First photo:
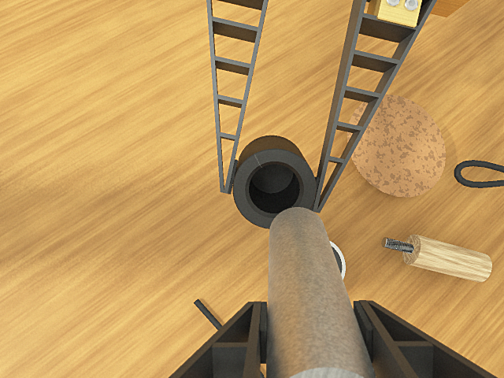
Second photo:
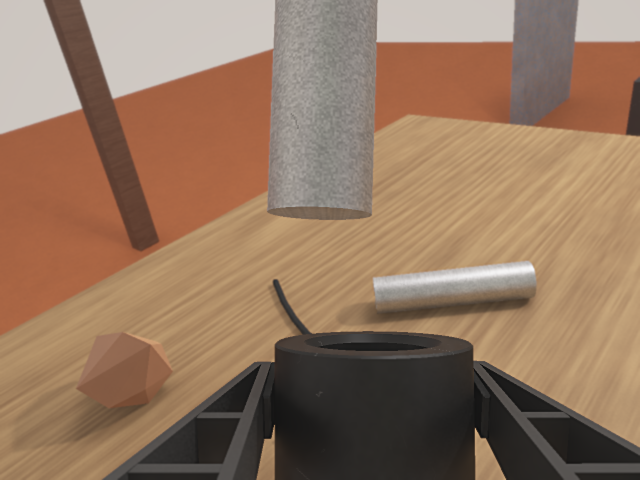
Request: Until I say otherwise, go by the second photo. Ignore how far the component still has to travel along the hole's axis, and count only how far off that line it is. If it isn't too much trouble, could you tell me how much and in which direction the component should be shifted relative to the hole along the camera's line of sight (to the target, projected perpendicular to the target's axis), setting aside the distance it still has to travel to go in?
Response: 8.3 mm toward the camera

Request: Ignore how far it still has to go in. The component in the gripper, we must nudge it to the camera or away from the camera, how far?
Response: To the camera, 8.3 mm.

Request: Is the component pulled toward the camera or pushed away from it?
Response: pushed

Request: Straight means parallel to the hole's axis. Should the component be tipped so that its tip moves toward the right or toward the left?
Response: Its tip should move toward the right.

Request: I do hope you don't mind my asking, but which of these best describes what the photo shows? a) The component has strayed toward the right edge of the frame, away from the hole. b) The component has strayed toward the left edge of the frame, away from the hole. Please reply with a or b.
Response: b

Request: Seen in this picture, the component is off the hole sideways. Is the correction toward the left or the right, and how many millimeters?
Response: Toward the right, 10.1 mm

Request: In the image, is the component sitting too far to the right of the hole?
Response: No
